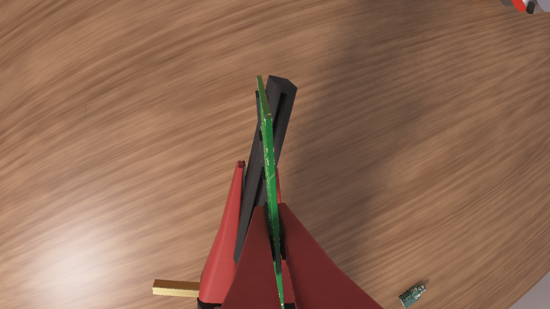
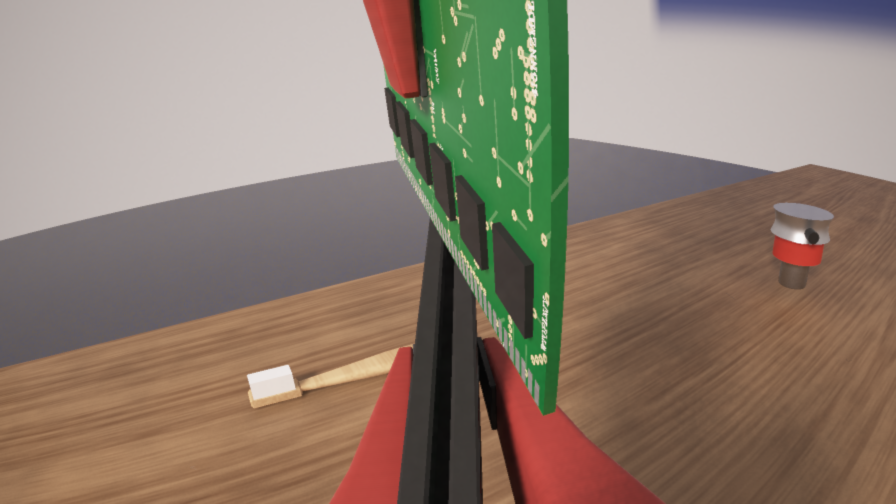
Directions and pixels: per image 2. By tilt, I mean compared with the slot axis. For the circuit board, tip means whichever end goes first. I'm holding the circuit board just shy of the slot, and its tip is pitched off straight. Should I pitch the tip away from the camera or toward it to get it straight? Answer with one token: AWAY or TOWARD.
TOWARD
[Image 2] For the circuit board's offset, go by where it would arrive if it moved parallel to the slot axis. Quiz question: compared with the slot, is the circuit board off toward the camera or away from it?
Away from it
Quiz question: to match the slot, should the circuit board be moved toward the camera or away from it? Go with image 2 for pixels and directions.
Toward it
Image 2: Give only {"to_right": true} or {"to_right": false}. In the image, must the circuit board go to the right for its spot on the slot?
{"to_right": false}
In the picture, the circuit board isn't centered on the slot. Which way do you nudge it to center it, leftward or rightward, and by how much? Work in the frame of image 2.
Leftward, 1.1 mm
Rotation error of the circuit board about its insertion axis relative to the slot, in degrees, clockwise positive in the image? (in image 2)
-17
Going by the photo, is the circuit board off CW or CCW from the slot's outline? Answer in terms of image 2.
It's off 17° CCW.
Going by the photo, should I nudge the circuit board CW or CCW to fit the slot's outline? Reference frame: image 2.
Nudge it 17° CW.
